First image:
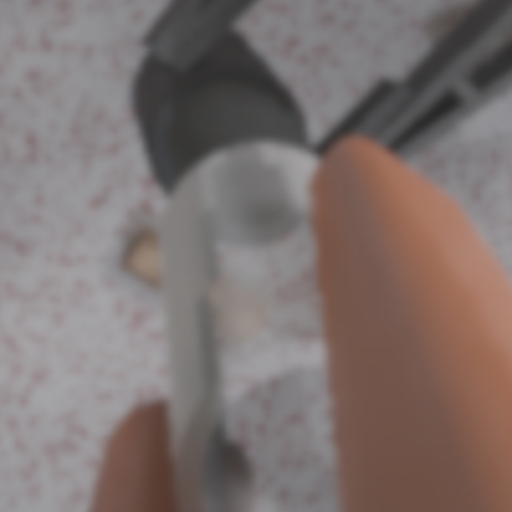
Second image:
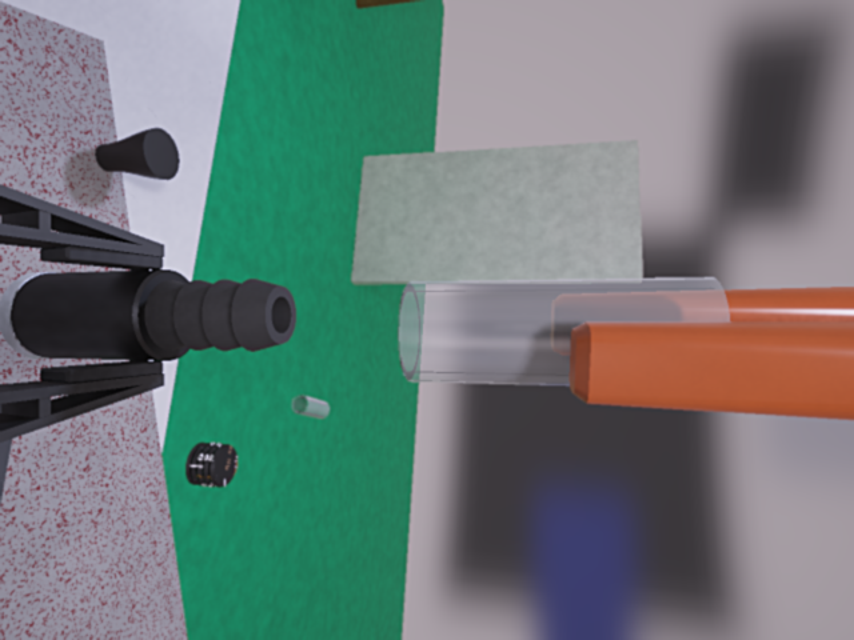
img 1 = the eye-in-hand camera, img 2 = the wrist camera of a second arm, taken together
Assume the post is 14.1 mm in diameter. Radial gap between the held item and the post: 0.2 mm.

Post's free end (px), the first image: [255, 194]
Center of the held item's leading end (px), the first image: [260, 241]
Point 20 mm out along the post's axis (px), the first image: [282, 244]
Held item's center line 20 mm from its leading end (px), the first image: [279, 318]
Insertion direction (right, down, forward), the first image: [-0.12, -0.15, 0.98]
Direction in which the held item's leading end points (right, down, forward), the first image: [-0.07, -0.20, 0.98]
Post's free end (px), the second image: [281, 315]
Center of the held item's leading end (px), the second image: [410, 331]
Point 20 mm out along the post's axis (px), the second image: [380, 314]
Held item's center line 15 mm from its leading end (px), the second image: [494, 332]
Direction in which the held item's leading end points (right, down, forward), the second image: [-0.98, 0.00, 0.20]
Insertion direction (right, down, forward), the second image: [-0.96, 0.00, 0.27]
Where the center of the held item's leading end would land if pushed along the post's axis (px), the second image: [283, 330]
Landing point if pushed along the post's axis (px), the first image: [229, 178]
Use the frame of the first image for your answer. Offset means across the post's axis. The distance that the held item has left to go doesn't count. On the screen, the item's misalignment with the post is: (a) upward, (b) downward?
(a) upward
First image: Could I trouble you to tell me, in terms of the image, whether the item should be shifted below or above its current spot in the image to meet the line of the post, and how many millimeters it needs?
Below, 2 mm
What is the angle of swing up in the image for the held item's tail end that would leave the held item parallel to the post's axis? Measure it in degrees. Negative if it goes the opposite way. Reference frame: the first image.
3
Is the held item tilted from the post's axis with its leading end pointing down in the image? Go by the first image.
No
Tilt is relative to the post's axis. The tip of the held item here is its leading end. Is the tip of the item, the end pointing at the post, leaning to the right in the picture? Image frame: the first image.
Yes
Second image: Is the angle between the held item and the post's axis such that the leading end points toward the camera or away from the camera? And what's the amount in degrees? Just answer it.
4° toward
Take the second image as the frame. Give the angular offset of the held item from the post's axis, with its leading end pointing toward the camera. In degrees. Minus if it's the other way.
4
